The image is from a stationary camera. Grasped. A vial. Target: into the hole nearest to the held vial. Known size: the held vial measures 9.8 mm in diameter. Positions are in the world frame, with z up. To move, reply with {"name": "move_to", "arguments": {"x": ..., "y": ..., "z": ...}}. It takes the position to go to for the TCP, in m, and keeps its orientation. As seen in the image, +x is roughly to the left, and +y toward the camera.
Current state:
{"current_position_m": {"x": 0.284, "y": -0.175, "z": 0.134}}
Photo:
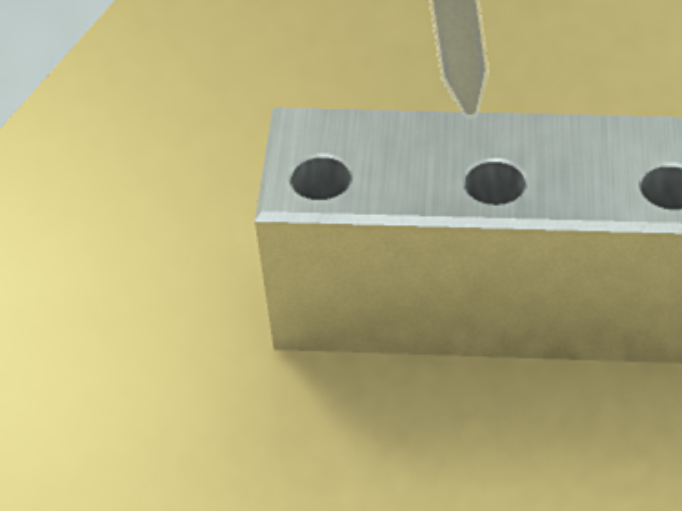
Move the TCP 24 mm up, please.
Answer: {"name": "move_to", "arguments": {"x": 0.284, "y": -0.175, "z": 0.158}}
